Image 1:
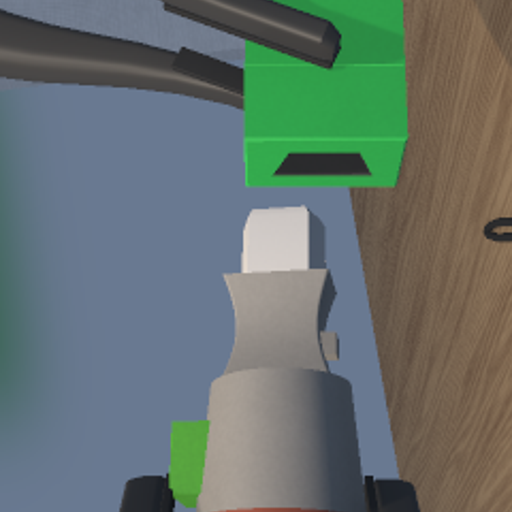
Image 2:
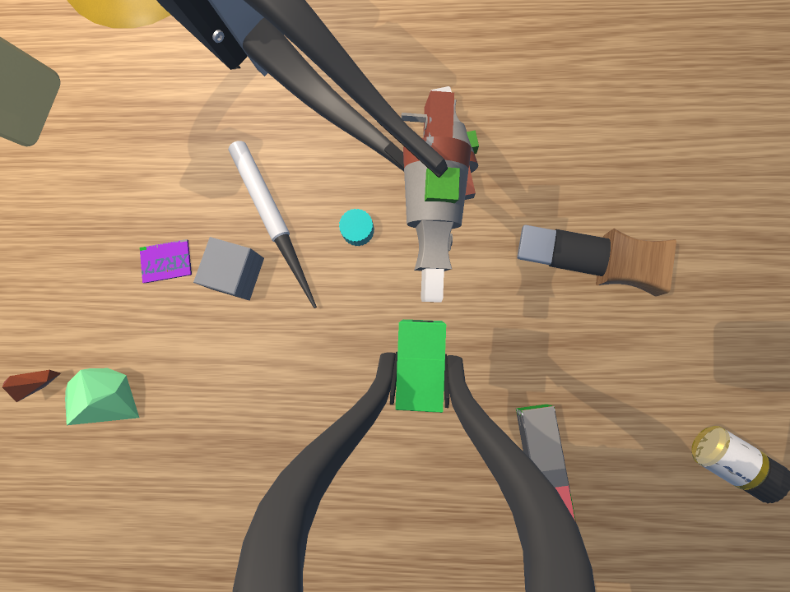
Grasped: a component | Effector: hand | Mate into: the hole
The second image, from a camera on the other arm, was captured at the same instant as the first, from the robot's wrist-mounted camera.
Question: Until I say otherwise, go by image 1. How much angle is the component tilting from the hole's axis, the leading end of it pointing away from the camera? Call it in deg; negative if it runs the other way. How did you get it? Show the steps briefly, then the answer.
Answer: If it were straight, the component would be seen about 66° from end-on
It's seen about 66° from end-on
Its back end leans 66 - 66 = 0°
=> 0

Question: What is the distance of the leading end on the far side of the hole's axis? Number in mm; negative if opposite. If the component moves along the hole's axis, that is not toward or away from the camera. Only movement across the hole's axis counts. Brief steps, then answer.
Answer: Image 1: leading end at (281, 214), hole at (323, 164)
Image 2: leading end at (430, 301), hole at (422, 321)
Let g be the gap along the axis, d the offset away from image 1's camera, and s the offset to the right in image 1
s ≈ -6.7 mm
In image 1 it looks 7.7 mm out along the axis: 0.89 g + 0.45 d + 0.01 s = 7.7
In image 2 it looks 2.8 mm across the axis (right is positive): 1.0 d - 0.03 s = 2.8
Solving: g = 7.4 mm, d = 2.6 mm
=> 2.6

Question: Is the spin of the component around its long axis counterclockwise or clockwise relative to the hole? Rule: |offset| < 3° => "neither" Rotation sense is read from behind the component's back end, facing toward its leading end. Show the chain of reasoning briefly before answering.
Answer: Across its leading end, its midline runs from (245, 217) to (317, 212)
Matched to the hole, that would run from (245, 214) to (317, 214)
So it's rolled about 9° counterclockwise
=> counterclockwise

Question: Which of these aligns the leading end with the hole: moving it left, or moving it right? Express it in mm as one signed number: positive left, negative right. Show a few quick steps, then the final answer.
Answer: Leading end at (281, 214), hole at (323, 164)
Gap along the axis ≈ 7.4 mm
Pushed straight in, it lands at (281, 172)
Its miss has a component of 42.2 px left
Scale that way ≈ 6.31 px/mm
Offset = 42.2 / 6.31 = 6.7 mm
=> -6.7
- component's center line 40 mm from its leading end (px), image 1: (280, 464)
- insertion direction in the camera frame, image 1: [0.02, -0.94, 0.34]
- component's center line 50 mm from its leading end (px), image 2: (436, 165)
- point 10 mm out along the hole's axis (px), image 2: (423, 294)
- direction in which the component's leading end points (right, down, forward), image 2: [-0.04, 1.00, -0.02]
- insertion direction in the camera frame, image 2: [-0.04, 1.00, -0.02]
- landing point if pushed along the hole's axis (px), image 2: (430, 322)
